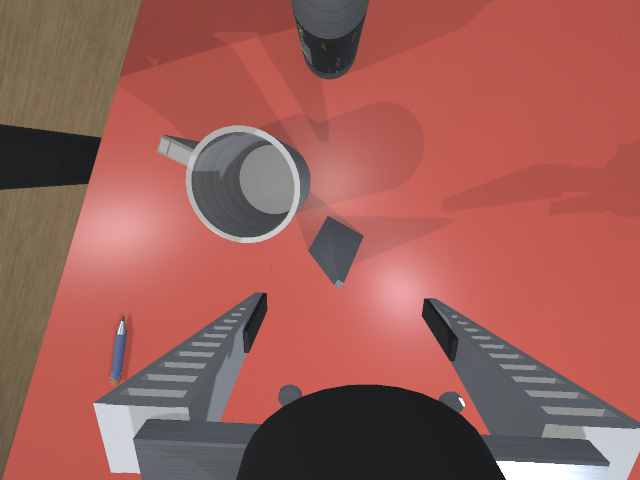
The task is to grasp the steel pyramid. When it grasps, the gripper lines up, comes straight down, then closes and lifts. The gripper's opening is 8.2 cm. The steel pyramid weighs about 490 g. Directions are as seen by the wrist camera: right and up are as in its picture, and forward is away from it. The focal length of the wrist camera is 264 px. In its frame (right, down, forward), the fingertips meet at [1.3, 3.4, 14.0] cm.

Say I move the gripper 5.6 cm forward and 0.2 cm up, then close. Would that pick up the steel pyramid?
No
